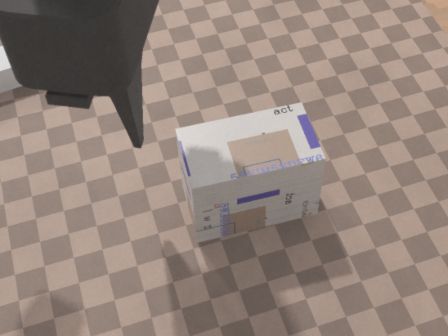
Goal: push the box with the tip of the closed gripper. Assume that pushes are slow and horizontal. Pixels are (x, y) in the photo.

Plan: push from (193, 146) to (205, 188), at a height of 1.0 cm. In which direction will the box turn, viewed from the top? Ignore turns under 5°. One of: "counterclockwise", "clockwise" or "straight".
counterclockwise
